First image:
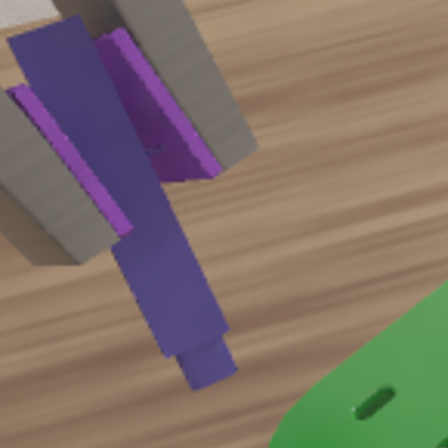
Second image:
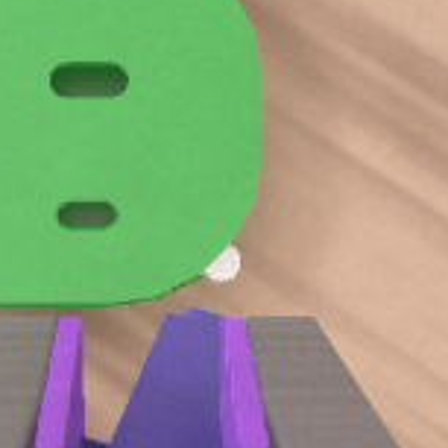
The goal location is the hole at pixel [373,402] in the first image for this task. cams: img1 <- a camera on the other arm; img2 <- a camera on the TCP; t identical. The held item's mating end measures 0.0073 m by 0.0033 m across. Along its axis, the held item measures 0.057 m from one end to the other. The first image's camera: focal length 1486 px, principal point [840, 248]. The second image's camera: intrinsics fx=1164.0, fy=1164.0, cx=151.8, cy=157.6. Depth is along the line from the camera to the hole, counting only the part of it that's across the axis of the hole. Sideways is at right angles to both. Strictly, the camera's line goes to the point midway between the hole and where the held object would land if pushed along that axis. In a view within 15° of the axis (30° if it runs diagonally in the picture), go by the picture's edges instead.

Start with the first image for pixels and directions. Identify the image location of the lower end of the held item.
[215, 380]

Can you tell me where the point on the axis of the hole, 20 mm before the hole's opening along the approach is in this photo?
[335, 314]

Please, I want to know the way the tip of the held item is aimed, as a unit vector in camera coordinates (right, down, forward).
[0.30, 0.90, 0.30]

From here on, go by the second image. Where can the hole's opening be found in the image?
[87, 214]

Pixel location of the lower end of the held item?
[210, 324]

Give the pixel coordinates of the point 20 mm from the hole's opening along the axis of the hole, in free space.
[77, 186]

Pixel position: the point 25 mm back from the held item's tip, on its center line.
[179, 420]

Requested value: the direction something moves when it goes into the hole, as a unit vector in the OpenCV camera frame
[0.00, 0.20, 0.98]

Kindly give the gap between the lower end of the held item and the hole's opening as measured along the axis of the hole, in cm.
1.03 cm

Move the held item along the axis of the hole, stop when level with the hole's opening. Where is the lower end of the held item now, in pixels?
[206, 329]

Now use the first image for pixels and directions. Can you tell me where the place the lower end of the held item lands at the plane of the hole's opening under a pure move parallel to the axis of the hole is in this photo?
[238, 424]

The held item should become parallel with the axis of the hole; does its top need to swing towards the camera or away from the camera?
Towards

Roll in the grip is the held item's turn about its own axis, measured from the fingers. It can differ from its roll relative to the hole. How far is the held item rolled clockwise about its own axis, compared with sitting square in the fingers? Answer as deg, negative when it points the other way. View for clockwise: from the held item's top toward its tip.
13

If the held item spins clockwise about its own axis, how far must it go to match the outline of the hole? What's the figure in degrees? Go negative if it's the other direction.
-16
